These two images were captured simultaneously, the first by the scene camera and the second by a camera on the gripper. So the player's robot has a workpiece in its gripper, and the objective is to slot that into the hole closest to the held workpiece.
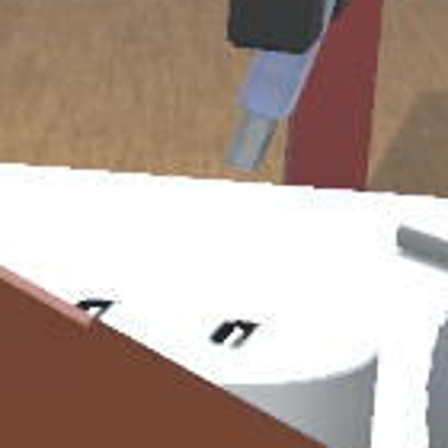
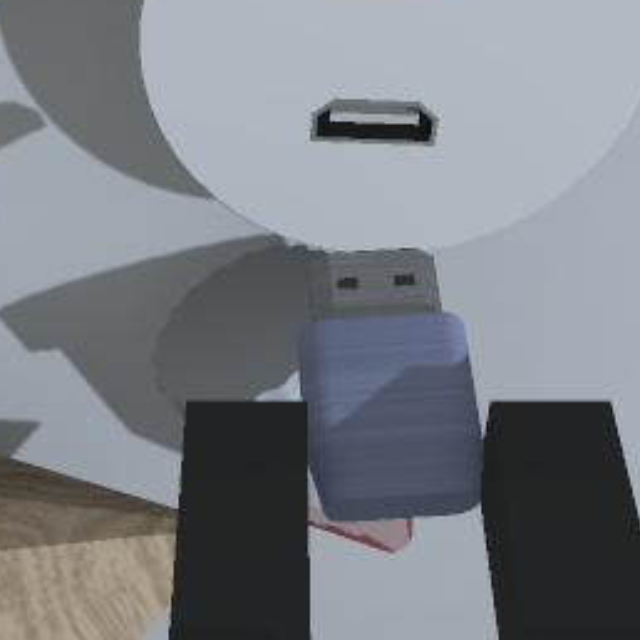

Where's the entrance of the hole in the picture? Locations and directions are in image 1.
[232, 333]
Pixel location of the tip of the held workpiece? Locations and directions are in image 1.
[242, 163]
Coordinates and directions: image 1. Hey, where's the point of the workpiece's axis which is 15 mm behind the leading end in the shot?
[279, 72]
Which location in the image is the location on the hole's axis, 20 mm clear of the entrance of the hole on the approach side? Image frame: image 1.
[243, 207]
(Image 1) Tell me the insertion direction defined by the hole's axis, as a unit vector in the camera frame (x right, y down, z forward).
[-0.06, 0.98, 0.18]
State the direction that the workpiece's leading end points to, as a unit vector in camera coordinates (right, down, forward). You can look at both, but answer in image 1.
[-0.35, 0.92, 0.18]
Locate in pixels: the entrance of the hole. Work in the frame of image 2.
[374, 122]
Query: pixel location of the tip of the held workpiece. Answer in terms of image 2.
[370, 260]
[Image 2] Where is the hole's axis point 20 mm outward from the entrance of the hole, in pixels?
[383, 221]
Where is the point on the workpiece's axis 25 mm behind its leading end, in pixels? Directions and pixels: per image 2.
[396, 465]
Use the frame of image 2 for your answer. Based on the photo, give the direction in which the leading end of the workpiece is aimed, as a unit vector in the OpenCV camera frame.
[-0.07, -0.88, 0.47]
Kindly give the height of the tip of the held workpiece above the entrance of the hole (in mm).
27 mm
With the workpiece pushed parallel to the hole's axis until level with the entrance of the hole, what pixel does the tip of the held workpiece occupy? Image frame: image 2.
[360, 119]
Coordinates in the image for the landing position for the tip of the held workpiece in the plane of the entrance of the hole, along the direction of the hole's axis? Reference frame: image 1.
[227, 335]
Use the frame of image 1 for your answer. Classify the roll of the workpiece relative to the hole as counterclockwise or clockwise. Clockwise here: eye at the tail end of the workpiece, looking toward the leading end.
Counterclockwise
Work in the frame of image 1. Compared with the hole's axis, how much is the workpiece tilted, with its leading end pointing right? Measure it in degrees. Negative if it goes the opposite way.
-17.0
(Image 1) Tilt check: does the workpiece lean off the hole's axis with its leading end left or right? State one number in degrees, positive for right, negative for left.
-17.0
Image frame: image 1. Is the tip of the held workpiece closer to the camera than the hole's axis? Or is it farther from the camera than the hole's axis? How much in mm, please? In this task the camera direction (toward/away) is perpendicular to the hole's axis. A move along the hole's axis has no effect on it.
Closer, 2 mm
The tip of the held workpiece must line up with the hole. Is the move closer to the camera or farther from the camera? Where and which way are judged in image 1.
Farther
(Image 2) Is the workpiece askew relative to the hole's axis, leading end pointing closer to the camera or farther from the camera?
Closer
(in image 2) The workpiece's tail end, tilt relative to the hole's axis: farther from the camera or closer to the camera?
Farther
